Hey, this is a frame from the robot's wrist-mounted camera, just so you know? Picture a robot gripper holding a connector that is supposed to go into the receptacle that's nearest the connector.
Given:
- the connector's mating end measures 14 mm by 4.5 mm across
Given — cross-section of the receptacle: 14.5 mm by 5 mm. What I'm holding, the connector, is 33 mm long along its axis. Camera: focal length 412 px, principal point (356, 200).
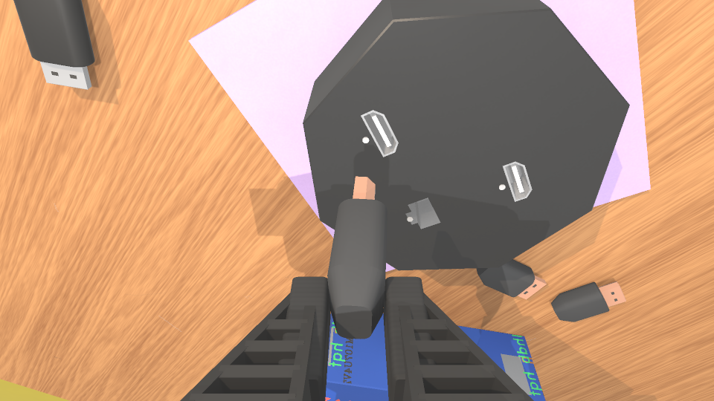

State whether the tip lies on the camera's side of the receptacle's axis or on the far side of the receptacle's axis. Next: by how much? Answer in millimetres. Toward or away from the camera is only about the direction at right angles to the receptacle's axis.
0 mm

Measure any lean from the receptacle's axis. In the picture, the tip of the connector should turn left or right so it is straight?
left

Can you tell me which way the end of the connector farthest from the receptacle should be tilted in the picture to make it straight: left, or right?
Right

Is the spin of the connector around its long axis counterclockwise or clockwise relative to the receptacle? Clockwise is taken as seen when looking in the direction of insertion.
Clockwise

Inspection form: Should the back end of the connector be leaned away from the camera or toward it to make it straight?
The back end should be leaned 3° toward the camera.
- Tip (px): (365, 199)
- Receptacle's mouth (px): (381, 133)
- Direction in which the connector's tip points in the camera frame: [0.08, -0.66, 0.75]
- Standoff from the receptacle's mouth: 33 mm
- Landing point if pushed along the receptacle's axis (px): (366, 132)
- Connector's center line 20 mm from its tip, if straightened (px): (363, 262)
